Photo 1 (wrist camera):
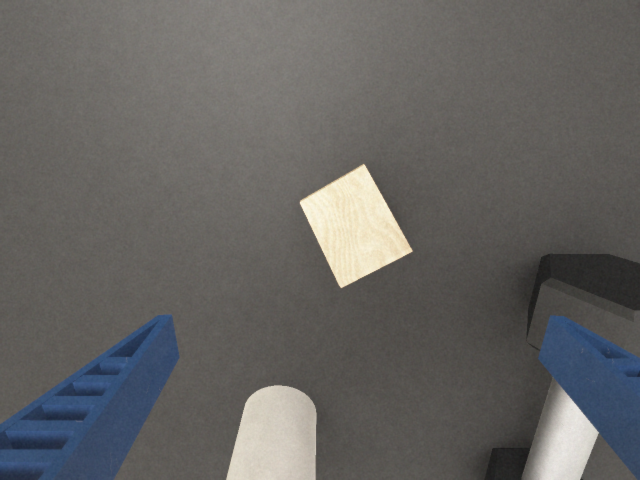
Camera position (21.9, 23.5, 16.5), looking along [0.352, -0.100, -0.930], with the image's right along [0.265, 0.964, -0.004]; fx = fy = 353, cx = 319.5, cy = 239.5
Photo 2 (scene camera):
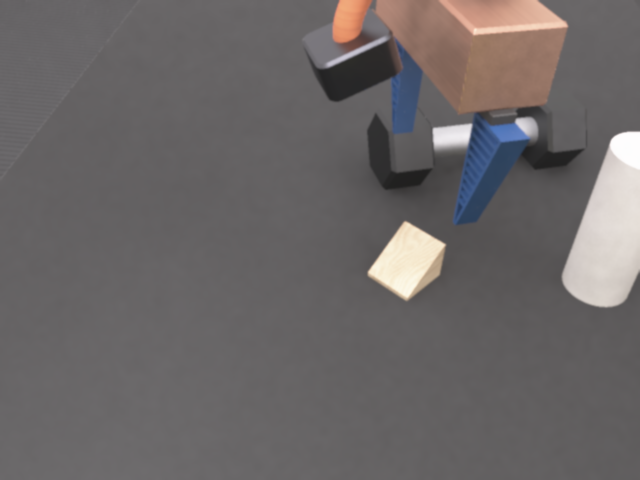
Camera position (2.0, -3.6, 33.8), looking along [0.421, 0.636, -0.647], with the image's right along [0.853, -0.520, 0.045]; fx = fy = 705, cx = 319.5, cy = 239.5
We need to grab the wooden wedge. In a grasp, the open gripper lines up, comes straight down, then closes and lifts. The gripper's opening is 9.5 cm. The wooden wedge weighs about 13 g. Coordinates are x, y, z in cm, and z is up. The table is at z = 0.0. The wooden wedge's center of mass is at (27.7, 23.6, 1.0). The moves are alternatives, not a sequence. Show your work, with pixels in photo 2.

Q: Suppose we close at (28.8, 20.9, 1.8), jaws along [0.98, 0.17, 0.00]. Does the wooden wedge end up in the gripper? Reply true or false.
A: Open fingertips: (399, 303) and (492, 243)
Their height above the table: 1.8 cm
Way in: clear.
Between the pads: nothing. They close 0.5 cm to the side of it.
Answer: false

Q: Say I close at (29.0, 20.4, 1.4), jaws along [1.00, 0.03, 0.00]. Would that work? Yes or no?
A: Open fingertips: (398, 304) and (504, 255)
Their height above the table: 1.4 cm
Way in: clear.
Between the pads: nothing. They close 0.7 cm to the side of it.
Answer: No
